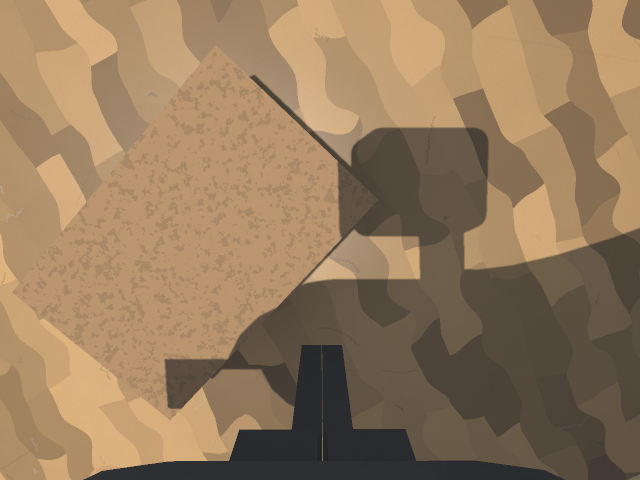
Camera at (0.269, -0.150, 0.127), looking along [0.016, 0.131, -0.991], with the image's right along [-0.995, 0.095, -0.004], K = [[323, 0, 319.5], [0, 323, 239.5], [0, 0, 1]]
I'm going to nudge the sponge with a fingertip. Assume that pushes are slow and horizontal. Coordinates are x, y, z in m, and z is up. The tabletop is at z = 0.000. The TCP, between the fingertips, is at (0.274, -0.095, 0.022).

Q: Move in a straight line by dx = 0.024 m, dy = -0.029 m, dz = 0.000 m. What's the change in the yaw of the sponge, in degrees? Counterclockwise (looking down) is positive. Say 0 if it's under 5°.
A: 0

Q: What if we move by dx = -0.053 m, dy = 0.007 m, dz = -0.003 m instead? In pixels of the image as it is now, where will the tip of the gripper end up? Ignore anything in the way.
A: (473, 360)

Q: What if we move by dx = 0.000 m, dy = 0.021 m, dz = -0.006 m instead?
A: (327, 402)

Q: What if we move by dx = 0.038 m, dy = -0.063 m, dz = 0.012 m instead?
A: (167, 182)
